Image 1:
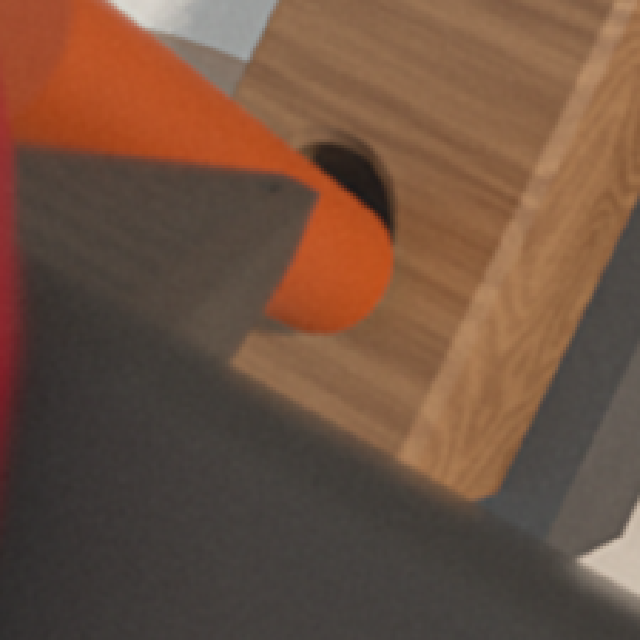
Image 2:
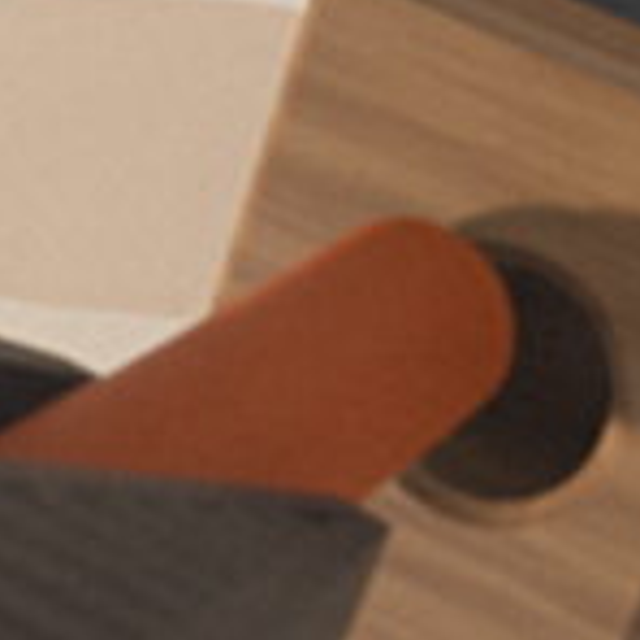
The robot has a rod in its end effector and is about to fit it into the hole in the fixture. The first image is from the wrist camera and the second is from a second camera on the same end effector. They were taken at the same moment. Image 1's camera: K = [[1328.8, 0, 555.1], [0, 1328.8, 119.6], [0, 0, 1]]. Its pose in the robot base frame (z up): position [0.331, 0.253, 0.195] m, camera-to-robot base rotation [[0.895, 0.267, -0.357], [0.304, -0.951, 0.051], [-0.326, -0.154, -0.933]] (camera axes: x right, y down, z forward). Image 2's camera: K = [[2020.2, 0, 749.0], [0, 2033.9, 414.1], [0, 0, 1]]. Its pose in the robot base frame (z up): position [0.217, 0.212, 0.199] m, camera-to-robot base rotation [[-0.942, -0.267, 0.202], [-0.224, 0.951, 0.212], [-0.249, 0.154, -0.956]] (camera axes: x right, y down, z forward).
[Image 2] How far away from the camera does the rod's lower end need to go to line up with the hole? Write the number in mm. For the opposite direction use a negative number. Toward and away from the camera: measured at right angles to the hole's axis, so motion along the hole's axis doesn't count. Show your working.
Image 2: tip at (416, 319), hole at (489, 387)
Image 1: tip at (326, 266), hole at (311, 218)
Let g be the gap along the axis, d the offset away from image 2's camera, and s the offset downward in image 2
s ≈ -5.8 mm
In image 2 it looks 2.9 mm out along the axis: 0.4 g + 0.92 d + 0.05 s = 2.9
In image 1 it looks -2.4 mm out along the axis: 0.5 g - 0.8 d + 0.34 s = -2.4
Solving: g = 2.8 mm, d = 2.3 mm
Answer: -2.3

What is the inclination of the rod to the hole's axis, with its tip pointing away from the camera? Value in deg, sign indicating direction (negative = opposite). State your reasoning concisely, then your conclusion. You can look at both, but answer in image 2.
Tip at (416, 319)
20 mm back along its center line: (258, 429)
If it were straight, that would be at (273, 358)
The difference has a component of 40.7 px away from the camera
At about 15.69 px/mm, that's 40.7 / 15.69 = 2.6 mm
Its back end leans asin(2.6 / 20) = 7° that way, so its tip points towards the camera
Answer: -7

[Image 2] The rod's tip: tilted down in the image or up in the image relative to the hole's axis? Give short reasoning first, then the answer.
Tip at (416, 319)
20 mm back along its center line: (258, 429)
If it were straight, that would be at (273, 358)
The difference has a component of 63.1 px down in the image
At about 17.69 px/mm, that's 63.1 / 17.69 = 3.6 mm
Its back end leans asin(3.6 / 20) = 10° that way, so its tip points up in the image
Answer: up
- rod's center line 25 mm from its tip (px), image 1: (209, 189)
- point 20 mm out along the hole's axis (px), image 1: (201, 199)
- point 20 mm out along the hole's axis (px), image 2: (361, 436)
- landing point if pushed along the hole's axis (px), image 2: (433, 314)
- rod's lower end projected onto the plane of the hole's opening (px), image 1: (340, 267)
